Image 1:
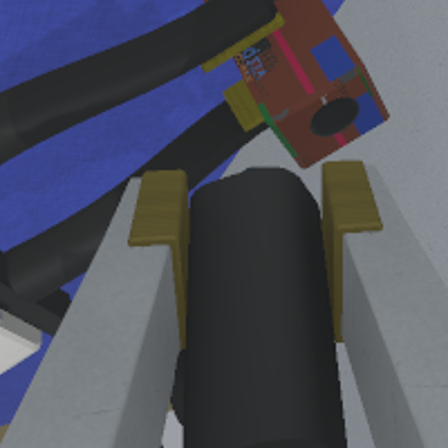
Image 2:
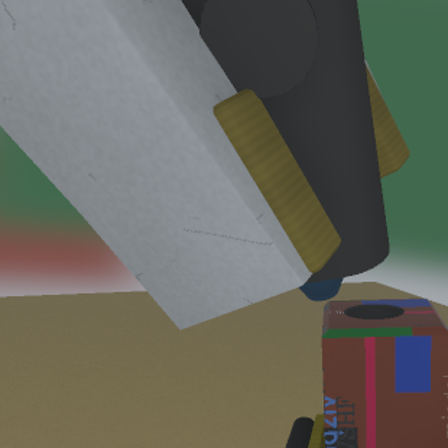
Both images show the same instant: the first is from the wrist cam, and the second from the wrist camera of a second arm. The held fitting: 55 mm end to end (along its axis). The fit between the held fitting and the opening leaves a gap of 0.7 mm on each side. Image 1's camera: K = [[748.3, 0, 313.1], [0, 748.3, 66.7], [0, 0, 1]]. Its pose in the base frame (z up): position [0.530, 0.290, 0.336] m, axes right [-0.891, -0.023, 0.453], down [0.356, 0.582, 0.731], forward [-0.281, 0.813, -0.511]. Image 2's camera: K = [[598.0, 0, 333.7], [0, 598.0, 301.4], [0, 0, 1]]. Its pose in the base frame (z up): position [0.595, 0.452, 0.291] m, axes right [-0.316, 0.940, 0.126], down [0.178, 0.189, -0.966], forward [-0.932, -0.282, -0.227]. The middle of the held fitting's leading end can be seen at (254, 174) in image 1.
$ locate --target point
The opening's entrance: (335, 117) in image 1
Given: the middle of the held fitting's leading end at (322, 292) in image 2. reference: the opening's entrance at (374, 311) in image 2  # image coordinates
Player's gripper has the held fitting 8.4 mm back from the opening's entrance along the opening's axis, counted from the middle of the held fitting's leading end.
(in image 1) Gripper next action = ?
Swing the held fitting's tail end 17° to the right and 7° further from the camera, pivoting on its tip. Move the held fitting 20.2 mm to the right and 7.6 mm further from the camera. Then guide it straight in.
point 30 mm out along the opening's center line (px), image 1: (401, 228)
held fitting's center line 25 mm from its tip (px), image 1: (259, 288)
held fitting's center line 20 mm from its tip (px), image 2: (298, 171)
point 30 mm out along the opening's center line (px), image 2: (372, 151)
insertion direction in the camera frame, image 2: [0.03, 0.97, 0.24]
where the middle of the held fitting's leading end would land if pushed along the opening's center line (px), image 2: (324, 343)
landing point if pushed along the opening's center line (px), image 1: (240, 143)
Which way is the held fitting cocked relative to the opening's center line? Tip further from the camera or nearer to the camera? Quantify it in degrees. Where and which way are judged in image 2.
17° further
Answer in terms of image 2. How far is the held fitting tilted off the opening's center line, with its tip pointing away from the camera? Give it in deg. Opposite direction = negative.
+17
